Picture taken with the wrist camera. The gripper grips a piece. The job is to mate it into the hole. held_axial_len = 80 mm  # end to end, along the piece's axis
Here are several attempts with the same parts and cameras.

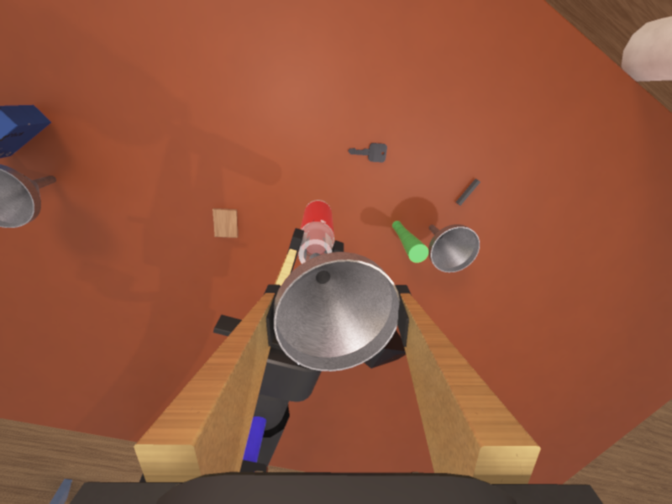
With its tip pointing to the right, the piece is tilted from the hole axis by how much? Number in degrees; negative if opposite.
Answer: -10
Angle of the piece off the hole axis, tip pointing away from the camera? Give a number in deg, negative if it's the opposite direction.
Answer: 1
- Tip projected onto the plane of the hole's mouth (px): (315, 258)
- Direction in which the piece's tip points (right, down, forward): [-0.21, -0.37, 0.91]

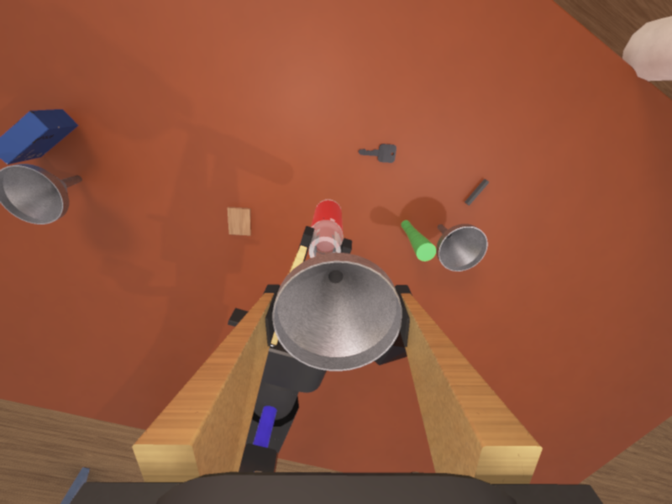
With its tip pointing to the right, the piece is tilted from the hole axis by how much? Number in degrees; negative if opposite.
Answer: -1
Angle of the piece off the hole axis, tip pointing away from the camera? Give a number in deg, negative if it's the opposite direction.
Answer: 0
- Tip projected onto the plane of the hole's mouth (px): (334, 251)
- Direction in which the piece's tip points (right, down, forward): [-0.02, -0.38, 0.92]

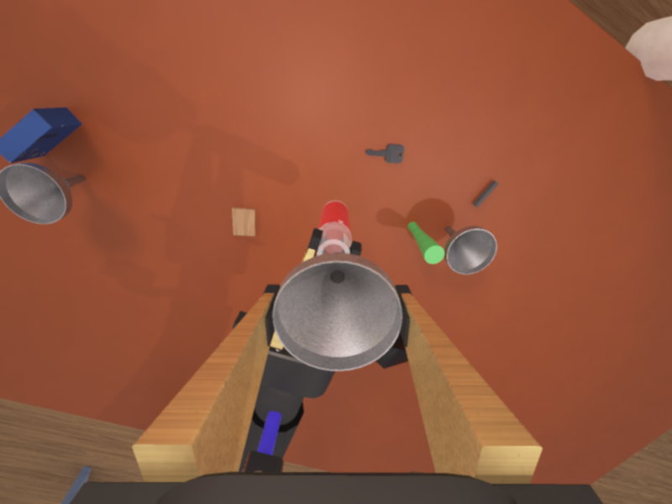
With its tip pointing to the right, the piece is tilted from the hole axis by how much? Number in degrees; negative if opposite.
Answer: 0
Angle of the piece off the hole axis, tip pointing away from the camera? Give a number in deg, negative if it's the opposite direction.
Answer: 0
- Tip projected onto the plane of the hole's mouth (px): (337, 255)
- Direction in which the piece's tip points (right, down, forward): [0.00, -0.38, 0.92]
